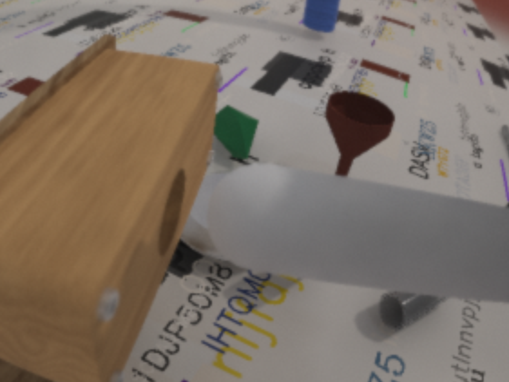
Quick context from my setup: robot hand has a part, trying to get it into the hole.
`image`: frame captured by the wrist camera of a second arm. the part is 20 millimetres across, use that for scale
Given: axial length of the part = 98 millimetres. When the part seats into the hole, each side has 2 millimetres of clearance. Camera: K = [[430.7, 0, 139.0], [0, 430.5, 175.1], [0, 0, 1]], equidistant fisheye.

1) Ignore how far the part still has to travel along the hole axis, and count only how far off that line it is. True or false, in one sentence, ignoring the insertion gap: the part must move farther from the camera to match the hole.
True, it must move farther from the camera.
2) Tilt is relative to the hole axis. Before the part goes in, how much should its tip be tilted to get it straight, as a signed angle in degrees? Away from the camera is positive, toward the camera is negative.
+4°
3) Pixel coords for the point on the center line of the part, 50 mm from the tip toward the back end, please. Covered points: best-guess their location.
[447, 246]
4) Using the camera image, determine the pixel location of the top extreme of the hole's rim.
[183, 168]
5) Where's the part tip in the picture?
[208, 208]
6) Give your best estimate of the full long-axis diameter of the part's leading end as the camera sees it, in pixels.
21 px
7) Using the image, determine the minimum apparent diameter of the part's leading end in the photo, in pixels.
1 px
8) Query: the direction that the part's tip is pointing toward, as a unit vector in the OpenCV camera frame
[-0.97, -0.16, 0.20]
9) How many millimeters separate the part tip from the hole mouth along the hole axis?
12.2 mm
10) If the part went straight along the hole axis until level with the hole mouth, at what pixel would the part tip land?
[146, 193]
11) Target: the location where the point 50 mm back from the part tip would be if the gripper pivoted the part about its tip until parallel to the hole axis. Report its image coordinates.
[453, 262]
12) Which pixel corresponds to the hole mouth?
[172, 212]
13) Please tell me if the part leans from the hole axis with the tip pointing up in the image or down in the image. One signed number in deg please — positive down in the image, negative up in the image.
3
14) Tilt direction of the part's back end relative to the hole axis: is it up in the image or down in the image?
Up
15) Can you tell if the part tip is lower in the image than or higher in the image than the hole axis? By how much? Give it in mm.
Higher, 2.7 mm
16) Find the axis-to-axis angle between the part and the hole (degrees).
5°
